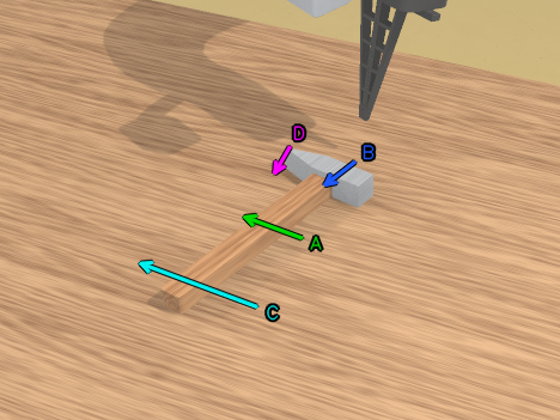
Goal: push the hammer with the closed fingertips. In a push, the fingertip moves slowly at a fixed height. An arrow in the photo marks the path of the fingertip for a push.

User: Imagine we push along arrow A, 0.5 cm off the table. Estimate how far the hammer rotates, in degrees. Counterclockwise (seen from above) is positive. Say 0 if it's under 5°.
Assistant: -28
